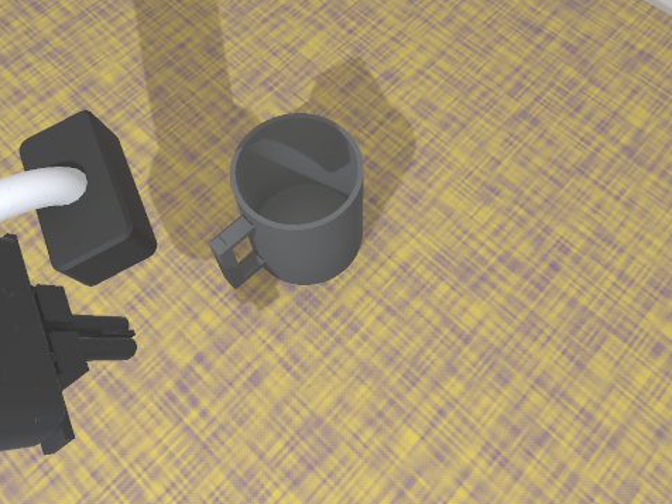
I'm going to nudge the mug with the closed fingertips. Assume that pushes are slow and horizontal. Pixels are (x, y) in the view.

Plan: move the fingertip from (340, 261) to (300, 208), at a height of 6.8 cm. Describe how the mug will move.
It slides along with almost no turn.

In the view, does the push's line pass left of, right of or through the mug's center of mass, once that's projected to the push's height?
Through it

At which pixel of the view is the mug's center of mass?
(296, 213)

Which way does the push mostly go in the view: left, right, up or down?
up
